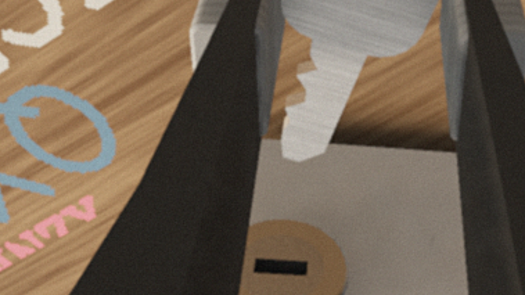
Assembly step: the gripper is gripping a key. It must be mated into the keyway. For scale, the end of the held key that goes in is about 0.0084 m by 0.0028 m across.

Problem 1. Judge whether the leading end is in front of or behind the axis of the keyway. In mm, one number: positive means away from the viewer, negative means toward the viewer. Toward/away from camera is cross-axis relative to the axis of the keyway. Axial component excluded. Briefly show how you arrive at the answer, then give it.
Leading end at (291, 153), keyway at (280, 267)
Gap along the axis ≈ 24.7 mm
Pushed straight in, it lands at (284, 265)
Its miss has a component of 2.0 px away from the viewer
Scale that way ≈ 4.64 px/mm
Offset = 2.0 / 4.64 = 0.4 mm
Final answer: +0.4
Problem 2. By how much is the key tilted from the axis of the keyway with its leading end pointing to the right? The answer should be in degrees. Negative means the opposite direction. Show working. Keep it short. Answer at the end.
Leading end at (291, 153)
20 mm back along its center line: (334, 52)
If it were straight, that would be at (299, 45)
The difference has a component of 35.6 px to the right
At about 7.14 px/mm, that's 35.6 / 7.14 = 5.0 mm
Its tail end leans asin(5.0 / 20) = 14° that way, so its leading end points to the left
Final answer: -14
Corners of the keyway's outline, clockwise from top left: (255, 258), (308, 261), (306, 276), (253, 273)
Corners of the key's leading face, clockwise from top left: (284, 145), (300, 149), (299, 161), (283, 157)
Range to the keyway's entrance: 15.7 cm
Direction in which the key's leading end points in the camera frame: [-0.37, 0.79, 0.49]
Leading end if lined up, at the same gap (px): (288, 155)
